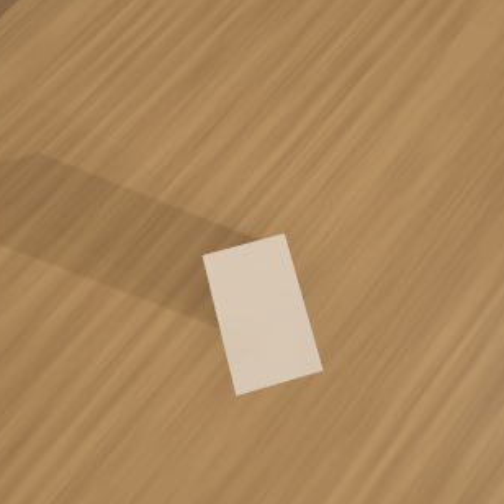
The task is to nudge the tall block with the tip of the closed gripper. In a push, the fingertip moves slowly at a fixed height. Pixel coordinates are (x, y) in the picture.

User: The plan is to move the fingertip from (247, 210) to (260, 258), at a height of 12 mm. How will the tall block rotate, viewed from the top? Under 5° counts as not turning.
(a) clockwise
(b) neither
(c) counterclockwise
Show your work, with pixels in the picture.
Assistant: In the picture, it goes mostly down.
The center of mass is at (254, 296). Projected to the push's height, it's at (251, 289).
The push's line passes right of the center of mass.
Pushing down, right of the center of mass, turns it clockwise.
Answer: a
